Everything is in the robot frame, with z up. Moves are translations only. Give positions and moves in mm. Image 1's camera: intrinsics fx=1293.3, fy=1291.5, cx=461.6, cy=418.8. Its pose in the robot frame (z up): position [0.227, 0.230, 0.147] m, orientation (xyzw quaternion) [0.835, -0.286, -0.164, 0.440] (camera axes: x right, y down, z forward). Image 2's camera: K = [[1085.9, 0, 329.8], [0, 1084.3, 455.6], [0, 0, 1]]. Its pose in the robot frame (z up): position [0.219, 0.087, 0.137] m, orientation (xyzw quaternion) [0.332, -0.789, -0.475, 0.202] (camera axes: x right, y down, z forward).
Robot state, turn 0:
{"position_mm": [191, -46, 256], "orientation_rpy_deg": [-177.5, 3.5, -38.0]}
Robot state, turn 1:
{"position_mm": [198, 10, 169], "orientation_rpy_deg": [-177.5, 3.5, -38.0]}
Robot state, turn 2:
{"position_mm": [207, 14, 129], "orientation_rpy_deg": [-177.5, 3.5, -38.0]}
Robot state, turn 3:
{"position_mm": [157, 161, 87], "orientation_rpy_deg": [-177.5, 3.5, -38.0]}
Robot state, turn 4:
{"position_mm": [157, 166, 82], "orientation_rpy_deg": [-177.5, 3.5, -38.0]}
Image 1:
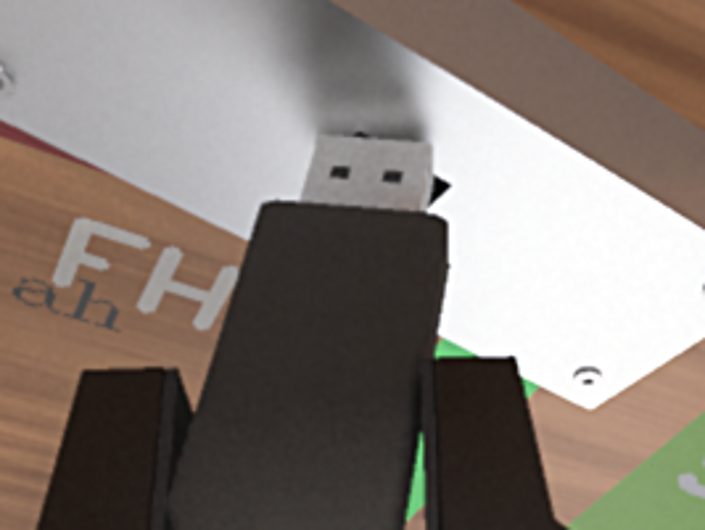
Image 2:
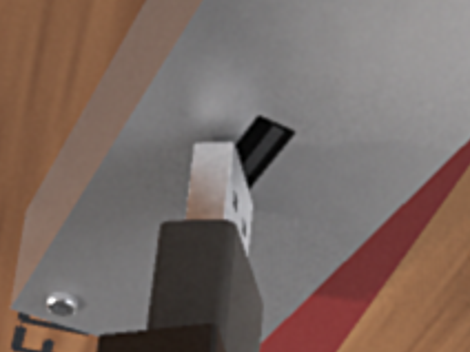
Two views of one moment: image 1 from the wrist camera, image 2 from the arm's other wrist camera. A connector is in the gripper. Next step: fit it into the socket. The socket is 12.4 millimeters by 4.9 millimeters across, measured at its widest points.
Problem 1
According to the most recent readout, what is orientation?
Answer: [-177.5, 3.5, -38.0]

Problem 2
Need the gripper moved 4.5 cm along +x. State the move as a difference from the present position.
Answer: [45, 0, 0]
